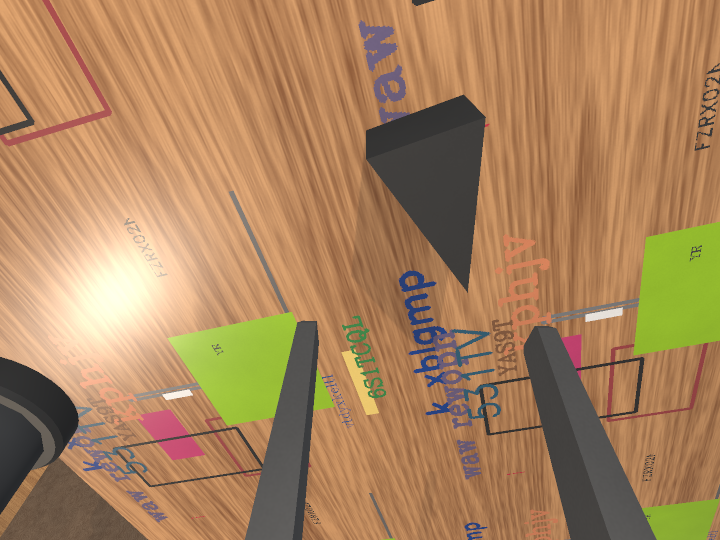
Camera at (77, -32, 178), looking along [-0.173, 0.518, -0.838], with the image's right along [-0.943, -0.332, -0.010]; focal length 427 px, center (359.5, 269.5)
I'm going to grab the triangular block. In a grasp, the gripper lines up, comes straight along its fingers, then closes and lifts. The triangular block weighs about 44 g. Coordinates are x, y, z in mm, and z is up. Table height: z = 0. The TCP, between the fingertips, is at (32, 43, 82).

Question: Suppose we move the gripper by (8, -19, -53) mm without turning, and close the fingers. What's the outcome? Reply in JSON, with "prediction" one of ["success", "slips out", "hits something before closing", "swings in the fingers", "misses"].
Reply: {"prediction": "success"}

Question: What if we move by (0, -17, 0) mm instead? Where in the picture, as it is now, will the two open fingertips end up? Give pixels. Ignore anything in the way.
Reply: (334, 288) and (561, 293)

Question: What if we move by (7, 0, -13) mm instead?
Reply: (300, 297) and (496, 302)
